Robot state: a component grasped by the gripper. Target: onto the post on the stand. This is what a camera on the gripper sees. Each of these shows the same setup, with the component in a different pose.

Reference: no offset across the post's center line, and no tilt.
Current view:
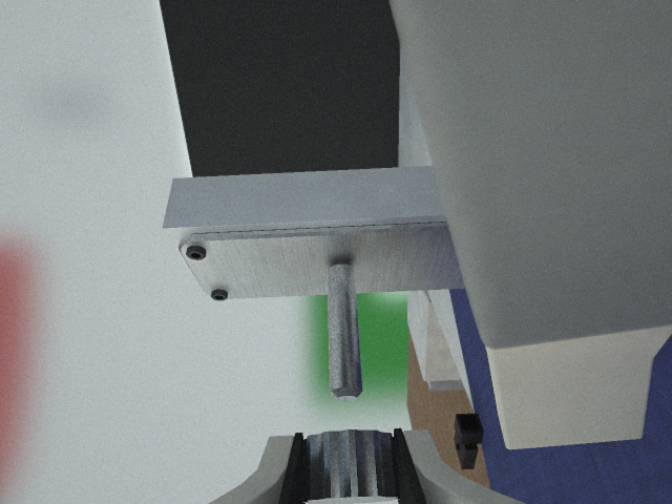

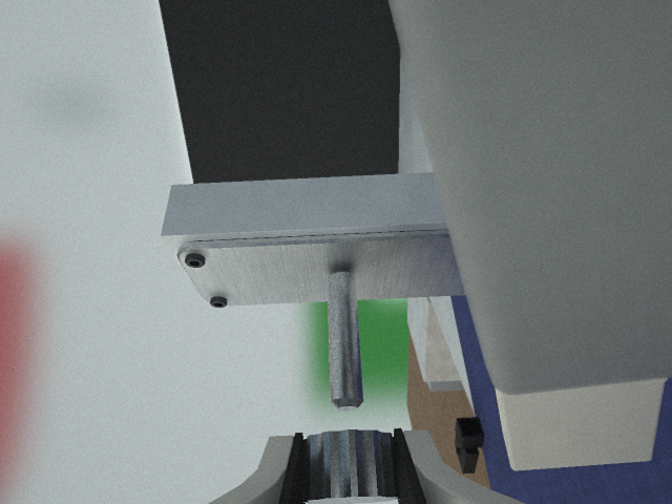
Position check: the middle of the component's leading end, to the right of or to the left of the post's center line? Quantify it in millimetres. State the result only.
0 mm
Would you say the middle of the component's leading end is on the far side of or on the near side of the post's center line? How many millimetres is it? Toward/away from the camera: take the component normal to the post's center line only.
0 mm
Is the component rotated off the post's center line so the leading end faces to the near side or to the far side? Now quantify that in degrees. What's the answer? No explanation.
0 deg
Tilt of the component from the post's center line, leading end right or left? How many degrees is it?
0 deg
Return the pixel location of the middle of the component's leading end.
[348, 438]
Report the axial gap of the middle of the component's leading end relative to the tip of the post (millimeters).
7

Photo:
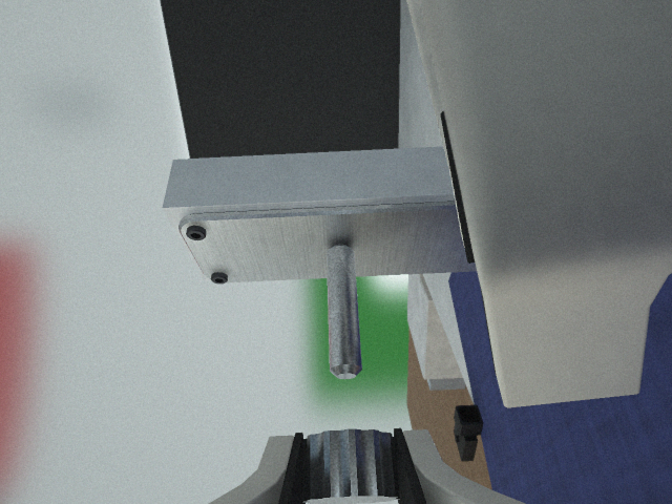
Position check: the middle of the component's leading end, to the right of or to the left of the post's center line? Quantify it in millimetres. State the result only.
0 mm
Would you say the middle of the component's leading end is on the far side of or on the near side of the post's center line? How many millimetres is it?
3 mm to the far side
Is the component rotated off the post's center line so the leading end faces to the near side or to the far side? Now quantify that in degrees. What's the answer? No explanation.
0 deg
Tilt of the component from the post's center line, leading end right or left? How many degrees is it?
0 deg
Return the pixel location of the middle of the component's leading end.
[348, 438]
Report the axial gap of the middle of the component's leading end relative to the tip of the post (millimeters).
15

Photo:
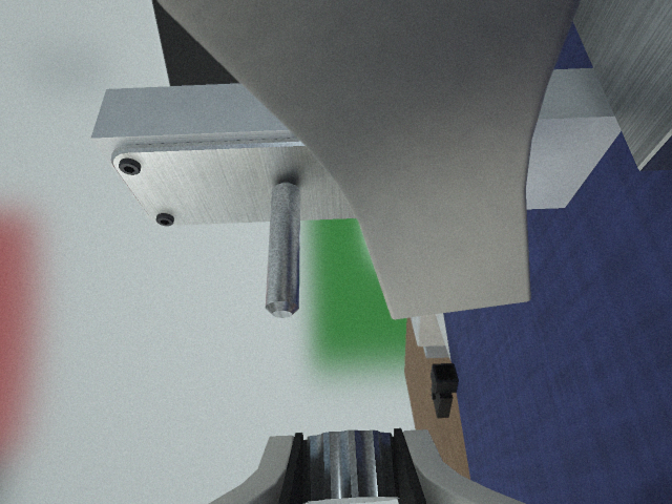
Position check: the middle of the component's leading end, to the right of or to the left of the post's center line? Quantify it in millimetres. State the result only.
17 mm right
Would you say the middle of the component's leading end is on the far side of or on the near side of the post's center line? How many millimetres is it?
13 mm to the far side
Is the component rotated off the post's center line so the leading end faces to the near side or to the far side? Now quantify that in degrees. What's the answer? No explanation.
3 deg to the far side
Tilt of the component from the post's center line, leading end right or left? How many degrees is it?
1 deg left
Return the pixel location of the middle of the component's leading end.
[348, 438]
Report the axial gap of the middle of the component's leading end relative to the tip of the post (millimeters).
28

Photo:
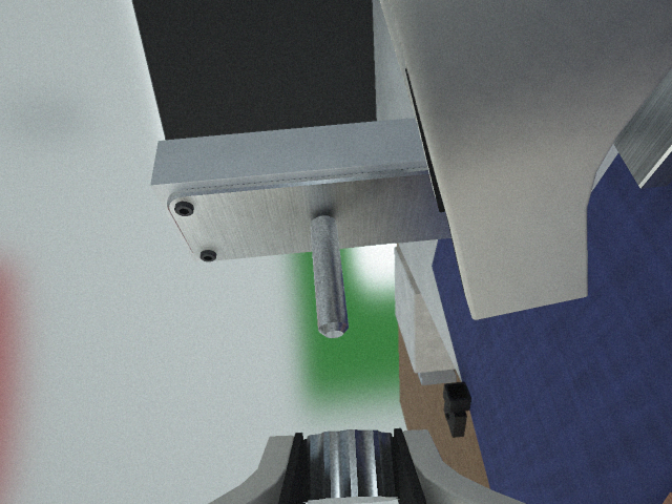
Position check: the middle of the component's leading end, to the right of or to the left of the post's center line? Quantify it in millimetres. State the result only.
1 mm right
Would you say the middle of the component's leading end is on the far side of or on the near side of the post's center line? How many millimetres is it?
2 mm to the far side
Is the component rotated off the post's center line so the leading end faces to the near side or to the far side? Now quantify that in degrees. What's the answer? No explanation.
0 deg
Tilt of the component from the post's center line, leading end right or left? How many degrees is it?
3 deg right
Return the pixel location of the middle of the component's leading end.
[348, 438]
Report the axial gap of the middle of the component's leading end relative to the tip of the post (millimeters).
27

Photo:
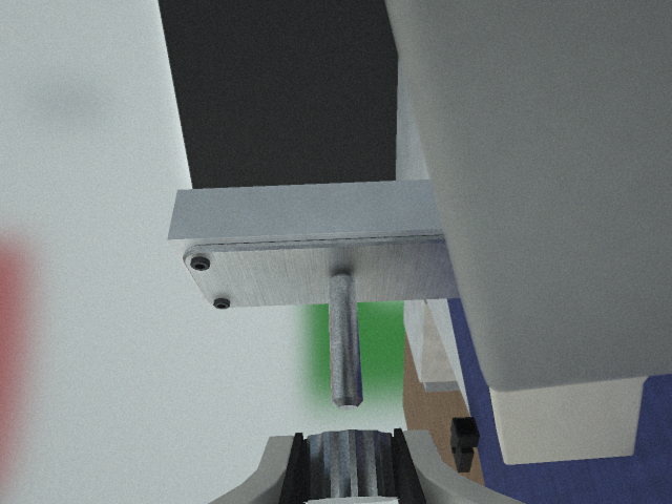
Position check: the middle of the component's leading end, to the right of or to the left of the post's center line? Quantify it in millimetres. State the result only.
0 mm
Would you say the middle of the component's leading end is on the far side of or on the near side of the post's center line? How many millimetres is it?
4 mm to the near side
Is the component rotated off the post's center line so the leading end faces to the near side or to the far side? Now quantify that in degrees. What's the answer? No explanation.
0 deg
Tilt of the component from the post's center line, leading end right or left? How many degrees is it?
0 deg
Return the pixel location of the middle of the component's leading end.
[348, 438]
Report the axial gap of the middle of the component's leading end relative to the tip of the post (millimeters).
9

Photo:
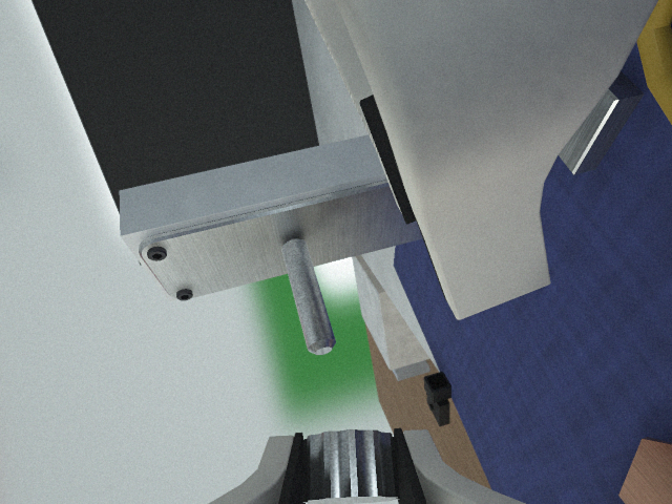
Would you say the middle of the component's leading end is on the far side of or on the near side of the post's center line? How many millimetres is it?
5 mm to the near side
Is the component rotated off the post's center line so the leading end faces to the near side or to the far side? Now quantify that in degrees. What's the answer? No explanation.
0 deg
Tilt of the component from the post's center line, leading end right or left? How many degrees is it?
14 deg right
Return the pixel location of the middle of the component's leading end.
[348, 438]
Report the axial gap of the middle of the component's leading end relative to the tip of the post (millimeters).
26

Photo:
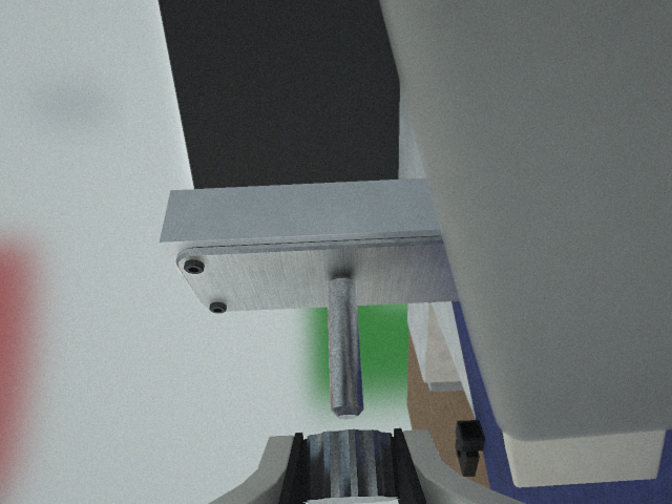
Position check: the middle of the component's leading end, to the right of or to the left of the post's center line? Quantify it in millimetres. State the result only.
0 mm
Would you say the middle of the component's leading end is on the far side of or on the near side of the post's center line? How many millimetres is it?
0 mm
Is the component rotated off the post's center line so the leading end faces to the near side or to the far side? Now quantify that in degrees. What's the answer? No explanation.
0 deg
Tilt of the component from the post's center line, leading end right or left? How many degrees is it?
0 deg
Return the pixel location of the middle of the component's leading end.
[348, 438]
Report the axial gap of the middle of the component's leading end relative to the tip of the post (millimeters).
5
